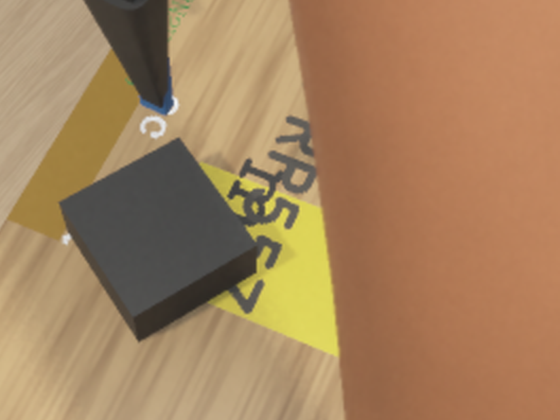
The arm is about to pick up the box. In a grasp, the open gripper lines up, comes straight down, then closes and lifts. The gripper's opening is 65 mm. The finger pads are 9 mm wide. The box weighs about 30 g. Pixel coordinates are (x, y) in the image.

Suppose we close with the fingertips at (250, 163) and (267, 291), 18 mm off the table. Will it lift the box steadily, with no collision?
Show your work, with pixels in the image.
Way in: clear.
The fingers overlap it by 12 mm from their tips.
They only catch its edge, so the first finger pushes it aside.
Answer: No
